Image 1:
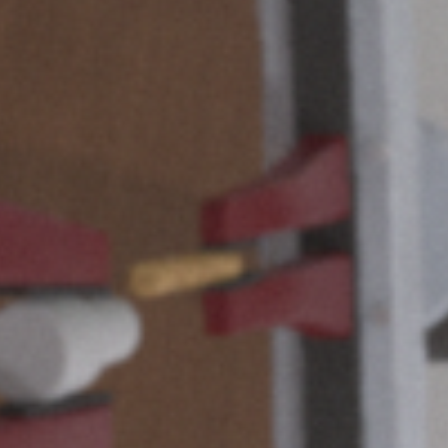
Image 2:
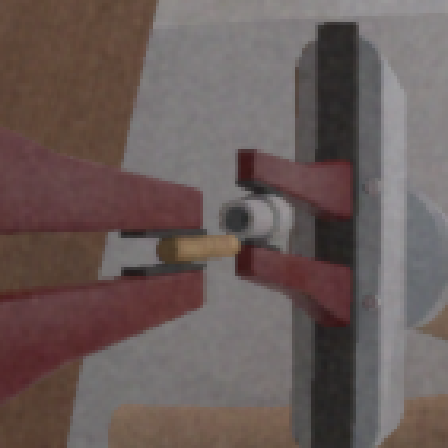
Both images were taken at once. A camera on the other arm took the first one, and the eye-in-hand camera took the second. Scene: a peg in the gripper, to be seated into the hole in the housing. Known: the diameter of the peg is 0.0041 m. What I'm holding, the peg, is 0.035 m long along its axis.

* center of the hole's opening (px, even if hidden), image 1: (110, 328)
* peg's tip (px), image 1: (142, 279)
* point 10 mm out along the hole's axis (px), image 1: (140, 319)
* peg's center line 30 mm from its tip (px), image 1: (219, 265)
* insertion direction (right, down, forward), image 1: [-0.36, 0.10, -0.93]
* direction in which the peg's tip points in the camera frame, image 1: [-0.37, 0.09, -0.92]
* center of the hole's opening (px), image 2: (236, 218)
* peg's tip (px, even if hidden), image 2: (229, 246)
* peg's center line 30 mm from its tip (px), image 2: (177, 249)
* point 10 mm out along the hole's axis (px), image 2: (221, 218)
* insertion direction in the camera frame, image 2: [0.26, -0.01, 0.96]
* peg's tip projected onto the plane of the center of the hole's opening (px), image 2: (242, 244)
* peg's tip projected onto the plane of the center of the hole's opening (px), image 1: (117, 285)

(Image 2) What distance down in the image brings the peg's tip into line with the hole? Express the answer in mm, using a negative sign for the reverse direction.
-5.1

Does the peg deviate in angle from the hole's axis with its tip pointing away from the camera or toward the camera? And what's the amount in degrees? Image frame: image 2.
away, 1°

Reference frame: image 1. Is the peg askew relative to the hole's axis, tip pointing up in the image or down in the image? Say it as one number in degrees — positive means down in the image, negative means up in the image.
-1
